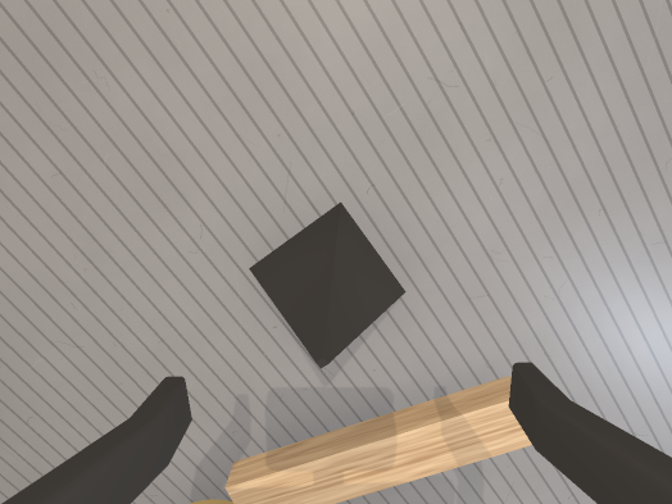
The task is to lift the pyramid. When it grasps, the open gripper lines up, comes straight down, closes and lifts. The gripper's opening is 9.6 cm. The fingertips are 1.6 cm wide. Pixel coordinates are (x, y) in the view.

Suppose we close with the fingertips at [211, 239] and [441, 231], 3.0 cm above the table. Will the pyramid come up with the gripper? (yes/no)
no
